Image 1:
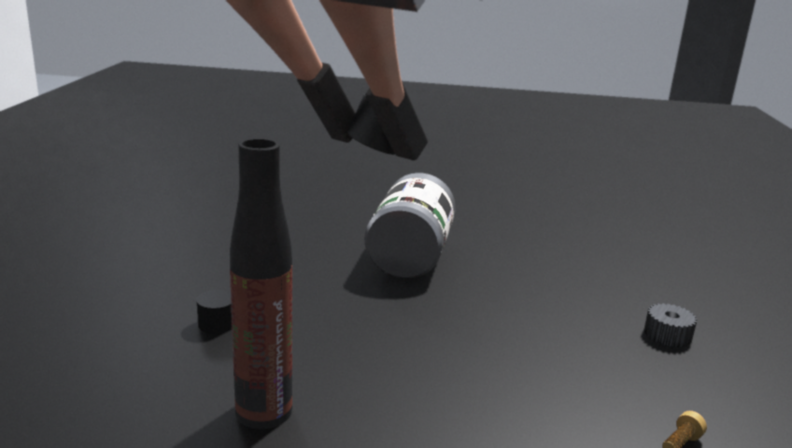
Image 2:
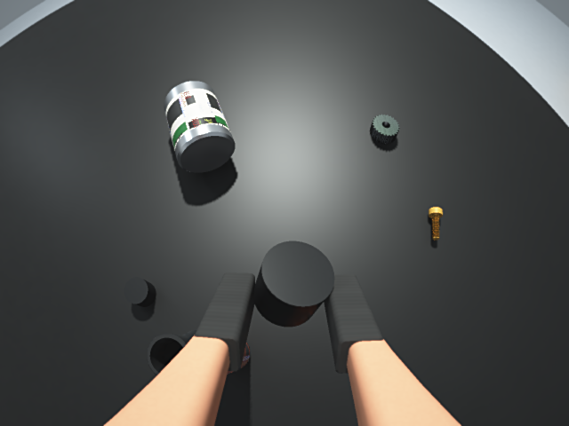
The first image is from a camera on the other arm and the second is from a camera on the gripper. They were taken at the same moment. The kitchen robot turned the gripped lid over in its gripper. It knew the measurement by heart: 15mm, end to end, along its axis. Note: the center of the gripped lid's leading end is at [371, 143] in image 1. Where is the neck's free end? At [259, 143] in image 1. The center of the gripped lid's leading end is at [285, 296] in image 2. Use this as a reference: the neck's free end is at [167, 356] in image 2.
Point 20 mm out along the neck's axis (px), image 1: [258, 89]
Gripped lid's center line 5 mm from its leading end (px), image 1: [377, 130]
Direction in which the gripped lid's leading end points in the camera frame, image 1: [-0.40, 0.88, 0.26]
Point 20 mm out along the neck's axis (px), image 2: [139, 357]
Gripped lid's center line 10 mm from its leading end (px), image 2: [294, 281]
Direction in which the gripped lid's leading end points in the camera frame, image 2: [-0.23, 0.64, 0.74]
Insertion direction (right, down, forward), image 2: [0.01, 0.41, 0.91]
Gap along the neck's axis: 3.6 mm
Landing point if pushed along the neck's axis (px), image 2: [285, 298]
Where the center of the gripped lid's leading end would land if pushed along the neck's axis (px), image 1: [371, 152]
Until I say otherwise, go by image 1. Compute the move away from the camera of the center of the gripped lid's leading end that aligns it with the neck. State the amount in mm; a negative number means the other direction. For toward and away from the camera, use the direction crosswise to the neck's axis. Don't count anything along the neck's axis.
8.0
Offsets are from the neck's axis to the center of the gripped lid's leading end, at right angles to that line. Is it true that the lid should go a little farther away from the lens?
Yes
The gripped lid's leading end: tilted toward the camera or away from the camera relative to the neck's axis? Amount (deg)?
Toward, 4°
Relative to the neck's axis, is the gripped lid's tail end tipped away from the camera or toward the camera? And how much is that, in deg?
Away, 4°
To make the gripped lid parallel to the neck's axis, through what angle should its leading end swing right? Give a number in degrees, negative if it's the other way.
21
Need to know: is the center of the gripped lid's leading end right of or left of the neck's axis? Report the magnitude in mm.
Right, 40.6 mm
